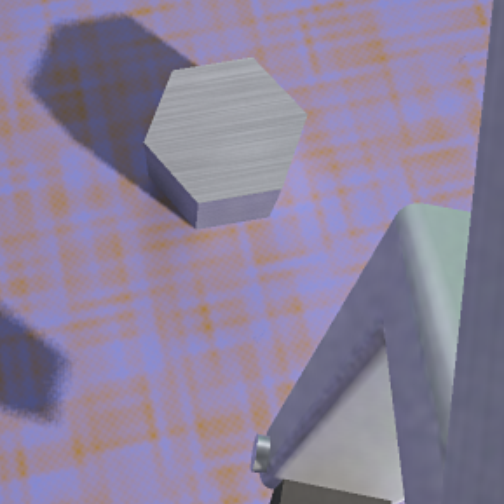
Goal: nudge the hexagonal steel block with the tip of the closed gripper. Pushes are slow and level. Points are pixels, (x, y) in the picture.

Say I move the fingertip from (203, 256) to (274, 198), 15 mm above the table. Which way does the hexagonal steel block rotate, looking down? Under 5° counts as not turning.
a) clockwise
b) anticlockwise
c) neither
b
